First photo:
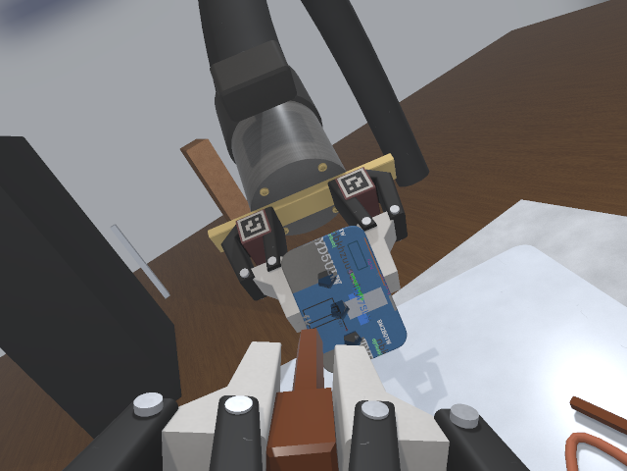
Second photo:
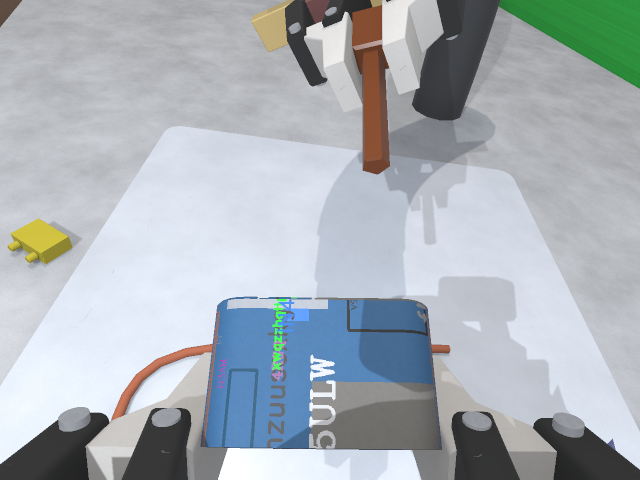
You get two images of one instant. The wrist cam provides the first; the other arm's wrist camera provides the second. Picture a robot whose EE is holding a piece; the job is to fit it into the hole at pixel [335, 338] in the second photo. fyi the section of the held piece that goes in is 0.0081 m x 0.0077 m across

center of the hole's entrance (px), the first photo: (339, 310)
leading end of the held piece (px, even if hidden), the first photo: (310, 338)
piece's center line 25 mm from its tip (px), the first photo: (308, 369)
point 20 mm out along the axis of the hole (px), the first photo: (342, 318)
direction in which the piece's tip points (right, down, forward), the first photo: [0.01, -0.09, 1.00]
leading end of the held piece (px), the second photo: (375, 167)
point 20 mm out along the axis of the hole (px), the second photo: (335, 264)
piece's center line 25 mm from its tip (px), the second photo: (373, 106)
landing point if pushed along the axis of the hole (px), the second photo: (384, 335)
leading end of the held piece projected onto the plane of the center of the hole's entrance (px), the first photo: (311, 311)
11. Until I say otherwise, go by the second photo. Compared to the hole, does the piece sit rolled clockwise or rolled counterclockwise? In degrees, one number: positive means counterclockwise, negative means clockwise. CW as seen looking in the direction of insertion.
-17
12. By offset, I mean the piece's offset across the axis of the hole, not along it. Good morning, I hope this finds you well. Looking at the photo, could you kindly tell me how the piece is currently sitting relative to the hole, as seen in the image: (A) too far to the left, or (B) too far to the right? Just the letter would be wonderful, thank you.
B
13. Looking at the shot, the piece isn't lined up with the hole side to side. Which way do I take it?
Left
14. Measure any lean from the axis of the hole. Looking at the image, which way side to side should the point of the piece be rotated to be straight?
Right
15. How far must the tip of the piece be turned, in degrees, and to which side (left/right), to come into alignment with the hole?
2 degrees, right
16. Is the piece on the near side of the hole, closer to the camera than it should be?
Yes
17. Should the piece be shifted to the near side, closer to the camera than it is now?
No
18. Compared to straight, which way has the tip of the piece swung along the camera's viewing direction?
Toward the camera
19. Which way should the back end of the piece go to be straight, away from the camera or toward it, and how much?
Toward the camera, 5 degrees.
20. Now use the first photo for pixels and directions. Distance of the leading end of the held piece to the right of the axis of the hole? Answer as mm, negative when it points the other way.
-12.4
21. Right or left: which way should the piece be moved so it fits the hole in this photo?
right
